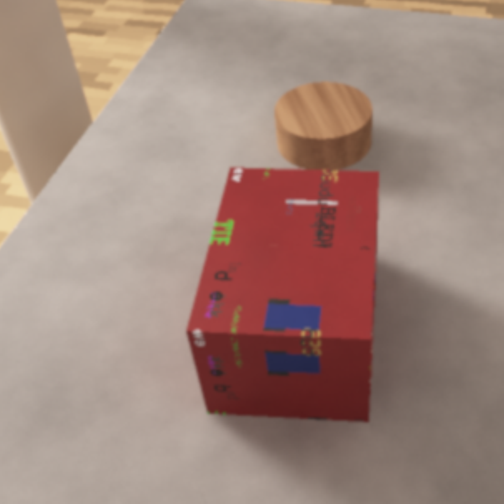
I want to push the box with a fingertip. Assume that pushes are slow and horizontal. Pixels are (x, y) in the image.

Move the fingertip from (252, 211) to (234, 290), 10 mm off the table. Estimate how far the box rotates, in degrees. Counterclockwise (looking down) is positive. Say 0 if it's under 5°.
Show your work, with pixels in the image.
In the image, it goes mostly down.
The center of mass is at (296, 288). Projected to the push's height, it's at (298, 316).
The push's line passes left of the center of mass.
Pushing down, left of the center of mass, turns it counterclockwise.
Answer: 32
